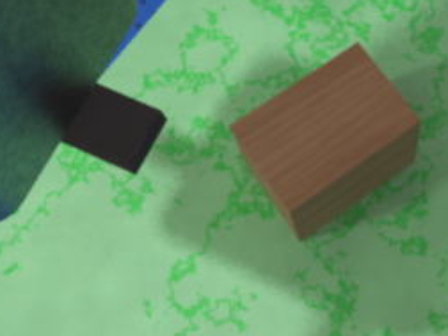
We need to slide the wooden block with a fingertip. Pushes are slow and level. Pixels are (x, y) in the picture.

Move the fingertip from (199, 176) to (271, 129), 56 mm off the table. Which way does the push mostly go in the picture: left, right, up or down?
right

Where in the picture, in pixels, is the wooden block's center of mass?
(328, 145)

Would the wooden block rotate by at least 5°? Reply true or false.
true
